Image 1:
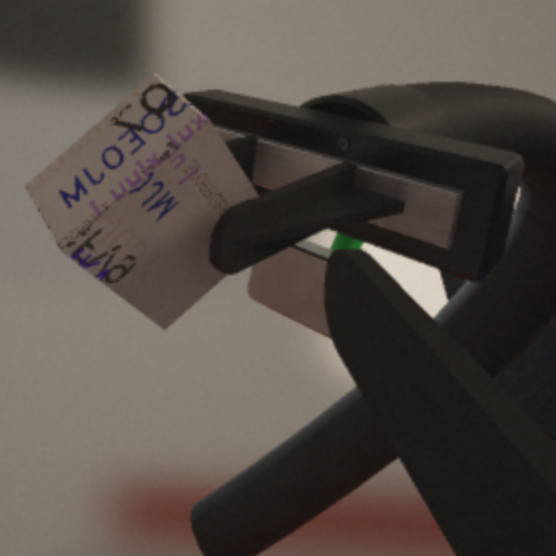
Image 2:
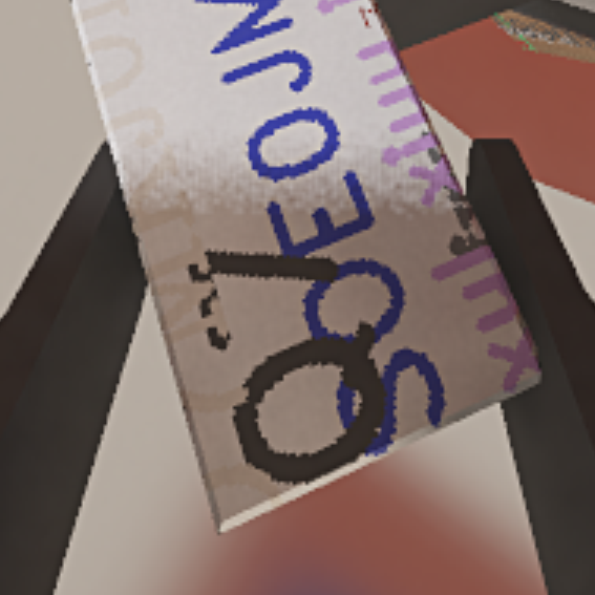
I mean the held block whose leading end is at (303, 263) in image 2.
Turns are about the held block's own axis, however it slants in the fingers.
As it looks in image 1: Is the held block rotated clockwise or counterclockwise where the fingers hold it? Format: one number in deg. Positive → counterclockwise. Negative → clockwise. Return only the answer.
-22
